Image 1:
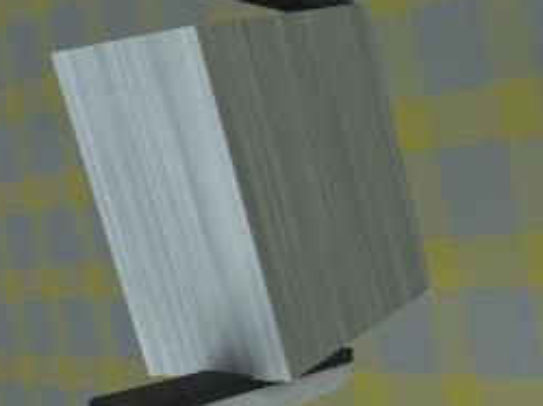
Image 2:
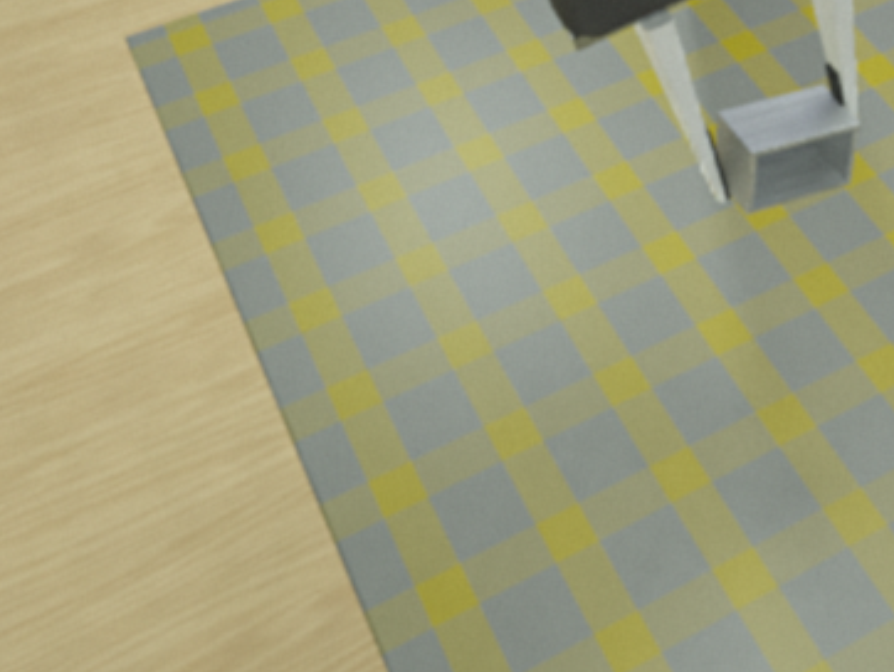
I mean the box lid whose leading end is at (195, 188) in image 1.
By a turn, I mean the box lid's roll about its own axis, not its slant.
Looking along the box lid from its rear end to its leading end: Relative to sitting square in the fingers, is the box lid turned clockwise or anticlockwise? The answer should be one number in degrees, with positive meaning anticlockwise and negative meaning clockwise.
+17
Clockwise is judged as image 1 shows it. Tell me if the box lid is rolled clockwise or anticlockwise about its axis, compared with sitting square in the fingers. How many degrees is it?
anticlockwise, 17°
